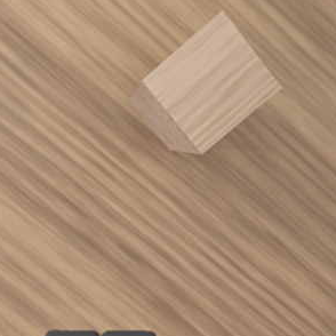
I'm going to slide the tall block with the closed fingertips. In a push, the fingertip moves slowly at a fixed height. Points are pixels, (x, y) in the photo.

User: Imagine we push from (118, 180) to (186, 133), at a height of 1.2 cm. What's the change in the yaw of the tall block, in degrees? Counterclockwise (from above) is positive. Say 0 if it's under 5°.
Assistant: 37
